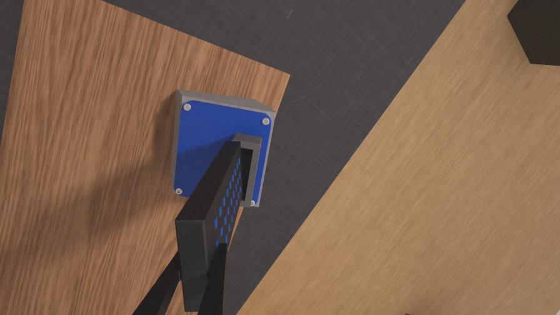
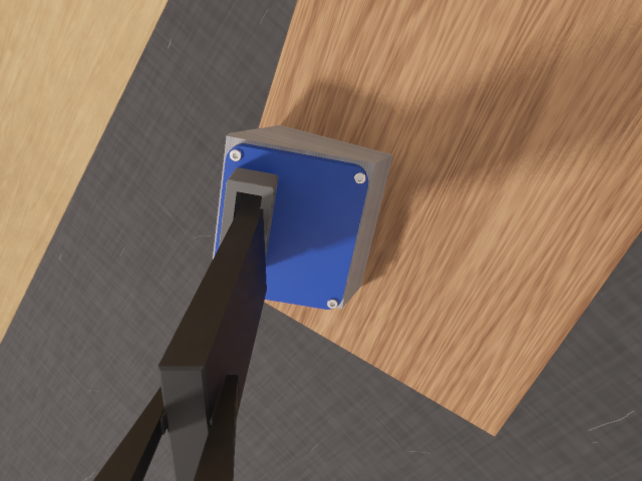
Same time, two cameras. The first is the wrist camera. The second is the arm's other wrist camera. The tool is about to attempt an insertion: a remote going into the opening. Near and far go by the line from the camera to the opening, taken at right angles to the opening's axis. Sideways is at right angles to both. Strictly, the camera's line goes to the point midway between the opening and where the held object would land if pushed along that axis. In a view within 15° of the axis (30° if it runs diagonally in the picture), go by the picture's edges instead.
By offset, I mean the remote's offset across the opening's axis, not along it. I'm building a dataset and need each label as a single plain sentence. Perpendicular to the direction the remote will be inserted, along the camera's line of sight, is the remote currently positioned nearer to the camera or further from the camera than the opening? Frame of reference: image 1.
It is positioned nearer to the camera.

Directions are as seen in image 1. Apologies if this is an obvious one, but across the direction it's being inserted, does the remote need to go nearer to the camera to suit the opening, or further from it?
further

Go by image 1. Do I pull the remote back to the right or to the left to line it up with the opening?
right

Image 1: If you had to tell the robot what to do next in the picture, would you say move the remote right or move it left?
I'd say move it right.

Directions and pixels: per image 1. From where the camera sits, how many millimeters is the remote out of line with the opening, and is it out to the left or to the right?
7.3 mm, to the left

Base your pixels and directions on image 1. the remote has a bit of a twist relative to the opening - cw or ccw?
ccw
